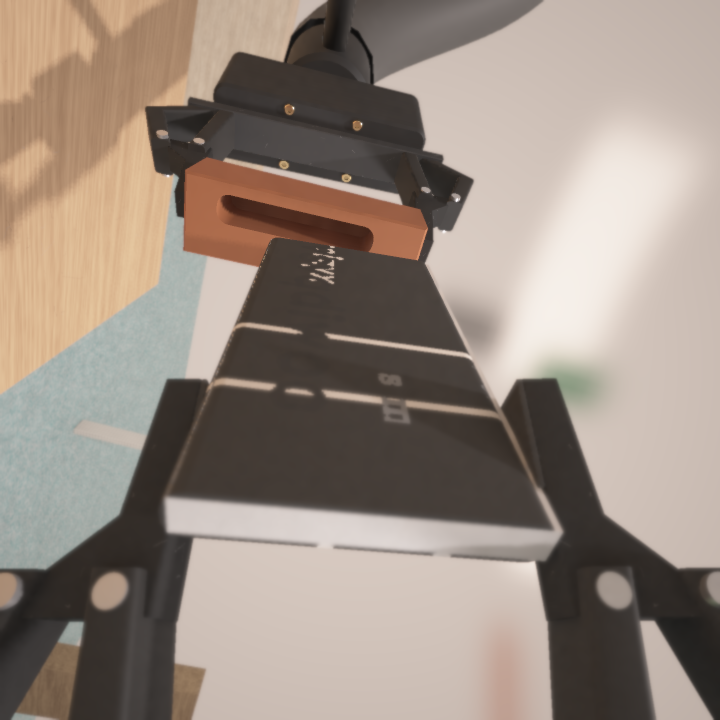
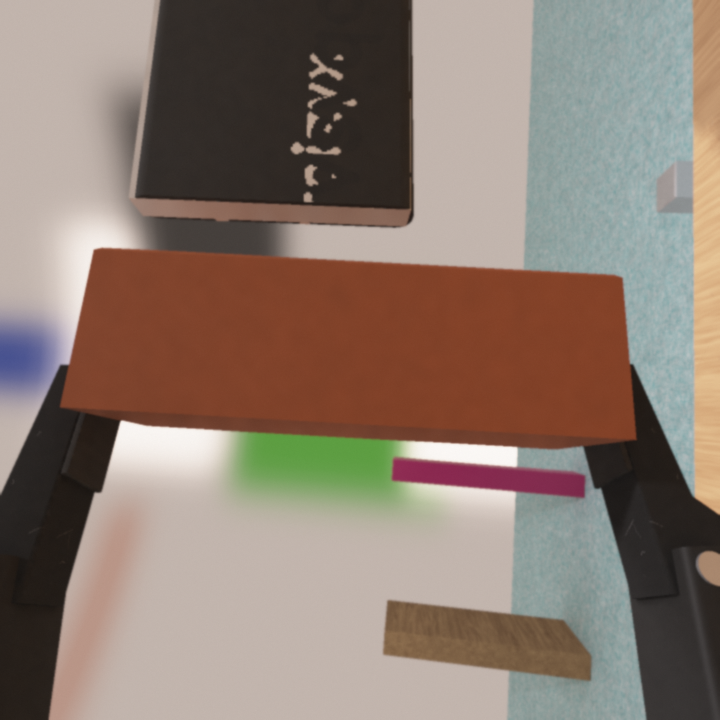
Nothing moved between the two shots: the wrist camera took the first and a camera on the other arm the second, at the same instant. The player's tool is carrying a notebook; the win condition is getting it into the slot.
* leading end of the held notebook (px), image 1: [348, 261]
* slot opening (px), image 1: [296, 225]
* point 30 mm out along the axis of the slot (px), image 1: [285, 253]
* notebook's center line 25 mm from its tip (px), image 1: [350, 288]
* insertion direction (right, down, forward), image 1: [0.00, -0.54, 0.84]
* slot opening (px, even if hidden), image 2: [375, 283]
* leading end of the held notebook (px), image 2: [276, 212]
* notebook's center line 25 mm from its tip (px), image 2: [282, 107]
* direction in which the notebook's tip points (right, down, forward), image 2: [-0.02, 0.98, -0.20]
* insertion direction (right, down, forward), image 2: [-0.06, 0.97, -0.23]
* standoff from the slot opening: 16 mm
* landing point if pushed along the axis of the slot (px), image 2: [268, 284]
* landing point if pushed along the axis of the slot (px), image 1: [349, 246]
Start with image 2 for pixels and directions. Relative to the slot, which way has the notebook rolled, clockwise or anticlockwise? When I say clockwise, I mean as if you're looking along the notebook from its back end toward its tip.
anticlockwise
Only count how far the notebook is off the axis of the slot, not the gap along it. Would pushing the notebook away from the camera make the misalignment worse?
Yes
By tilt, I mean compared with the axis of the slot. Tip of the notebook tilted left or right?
Right
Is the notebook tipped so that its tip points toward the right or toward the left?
Its tip points toward the right.
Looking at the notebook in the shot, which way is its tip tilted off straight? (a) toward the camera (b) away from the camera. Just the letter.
b
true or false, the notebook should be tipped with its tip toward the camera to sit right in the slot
true
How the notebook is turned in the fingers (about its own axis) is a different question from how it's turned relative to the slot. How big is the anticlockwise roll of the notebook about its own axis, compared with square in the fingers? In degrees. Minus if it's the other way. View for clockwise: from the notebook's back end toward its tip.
-10
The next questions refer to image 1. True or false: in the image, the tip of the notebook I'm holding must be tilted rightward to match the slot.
True
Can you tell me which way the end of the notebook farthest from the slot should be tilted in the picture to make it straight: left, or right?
Left
